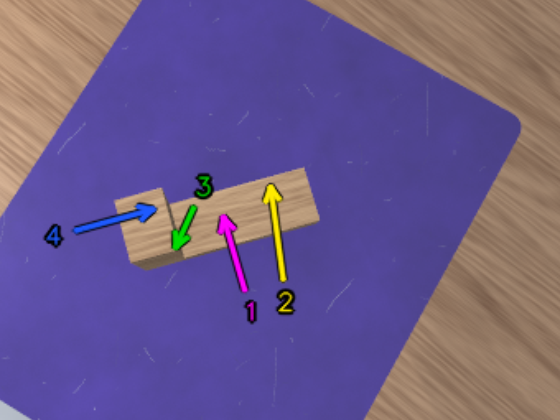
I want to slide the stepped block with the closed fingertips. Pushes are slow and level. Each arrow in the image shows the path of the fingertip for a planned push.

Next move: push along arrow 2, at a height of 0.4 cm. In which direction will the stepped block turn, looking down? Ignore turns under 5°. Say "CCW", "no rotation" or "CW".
CCW
